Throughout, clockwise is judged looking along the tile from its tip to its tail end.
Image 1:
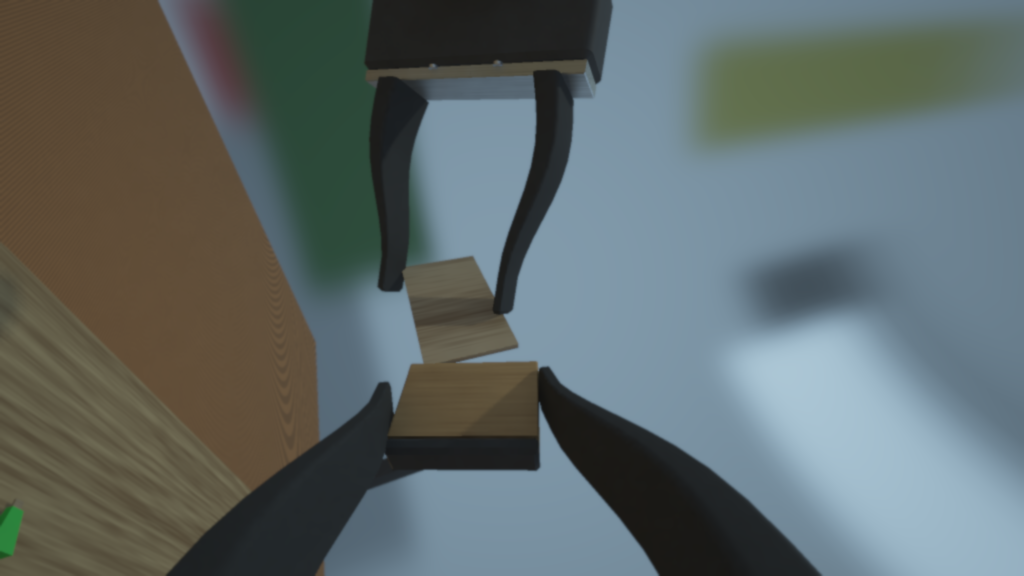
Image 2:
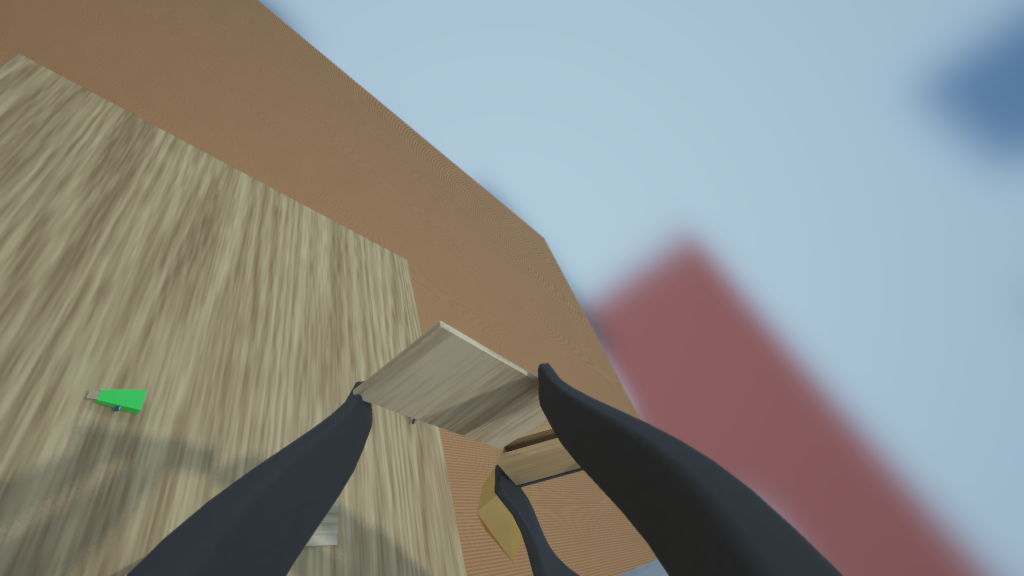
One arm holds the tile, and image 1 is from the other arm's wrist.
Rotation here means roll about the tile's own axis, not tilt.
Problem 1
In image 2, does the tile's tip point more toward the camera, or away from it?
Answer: Away

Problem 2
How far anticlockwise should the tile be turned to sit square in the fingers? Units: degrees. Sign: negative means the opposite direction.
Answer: 6.6
